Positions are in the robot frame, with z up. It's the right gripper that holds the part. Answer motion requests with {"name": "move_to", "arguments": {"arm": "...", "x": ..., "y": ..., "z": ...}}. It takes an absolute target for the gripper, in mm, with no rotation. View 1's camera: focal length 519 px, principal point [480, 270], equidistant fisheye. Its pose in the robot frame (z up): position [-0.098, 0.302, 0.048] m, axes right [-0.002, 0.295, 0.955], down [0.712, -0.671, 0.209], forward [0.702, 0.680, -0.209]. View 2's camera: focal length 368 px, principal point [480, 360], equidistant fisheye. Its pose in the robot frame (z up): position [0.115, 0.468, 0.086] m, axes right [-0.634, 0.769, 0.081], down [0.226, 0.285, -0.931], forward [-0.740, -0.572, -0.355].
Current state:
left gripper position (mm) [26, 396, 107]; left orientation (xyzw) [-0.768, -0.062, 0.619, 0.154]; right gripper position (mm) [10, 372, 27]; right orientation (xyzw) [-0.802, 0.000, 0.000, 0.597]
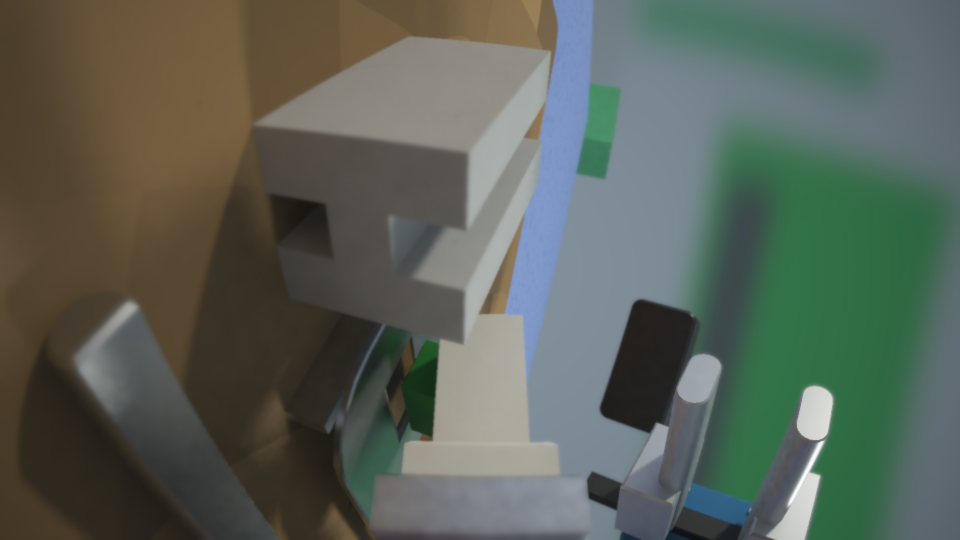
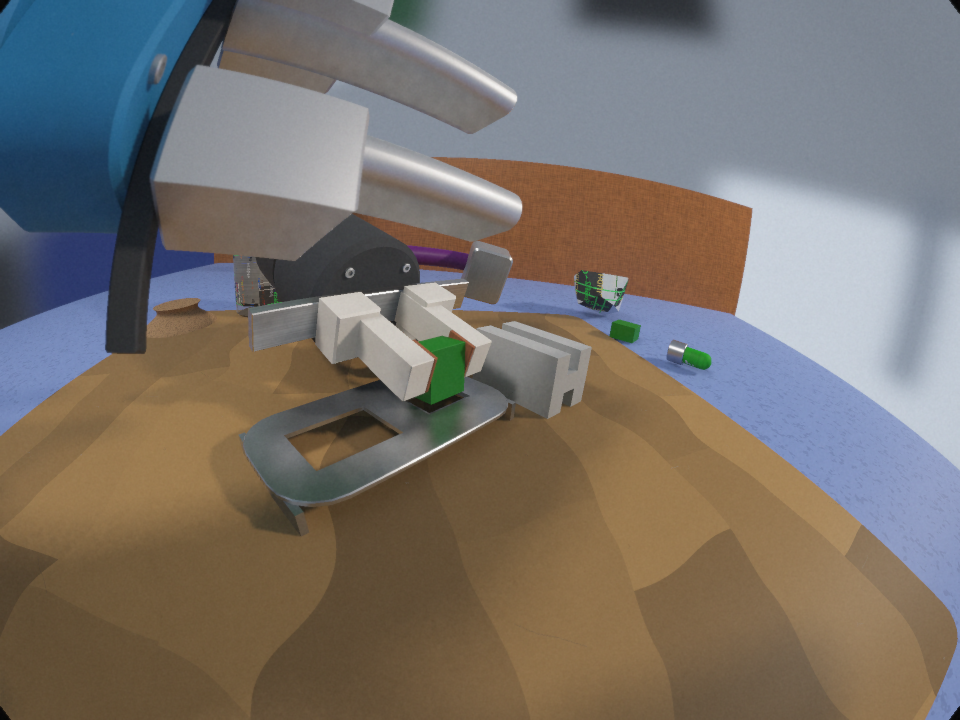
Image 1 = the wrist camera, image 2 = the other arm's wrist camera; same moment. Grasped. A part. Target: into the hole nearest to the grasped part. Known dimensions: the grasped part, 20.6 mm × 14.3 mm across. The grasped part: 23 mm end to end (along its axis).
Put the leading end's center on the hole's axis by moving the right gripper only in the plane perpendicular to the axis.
{"name": "move_to", "arguments": {"arm": "right", "x": 10, "y": 371, "z": 27}}
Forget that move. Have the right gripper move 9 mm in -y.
{"name": "move_to", "arguments": {"arm": "right", "x": 10, "y": 363, "z": 27}}
